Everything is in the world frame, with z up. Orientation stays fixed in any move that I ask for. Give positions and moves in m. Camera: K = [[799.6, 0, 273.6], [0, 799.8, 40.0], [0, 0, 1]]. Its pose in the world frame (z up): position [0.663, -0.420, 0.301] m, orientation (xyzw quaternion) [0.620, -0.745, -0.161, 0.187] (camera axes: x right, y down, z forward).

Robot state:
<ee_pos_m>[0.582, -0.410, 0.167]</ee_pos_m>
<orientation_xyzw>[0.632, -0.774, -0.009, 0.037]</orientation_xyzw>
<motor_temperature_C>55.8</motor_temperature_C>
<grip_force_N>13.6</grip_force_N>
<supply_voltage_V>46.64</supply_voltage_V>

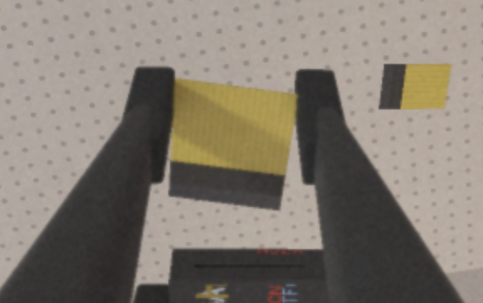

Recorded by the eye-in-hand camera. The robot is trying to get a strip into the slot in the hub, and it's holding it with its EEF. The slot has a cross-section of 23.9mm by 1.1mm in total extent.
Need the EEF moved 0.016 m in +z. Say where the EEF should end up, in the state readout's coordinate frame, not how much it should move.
[0.582, -0.410, 0.183]
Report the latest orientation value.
[0.632, -0.774, -0.009, 0.037]
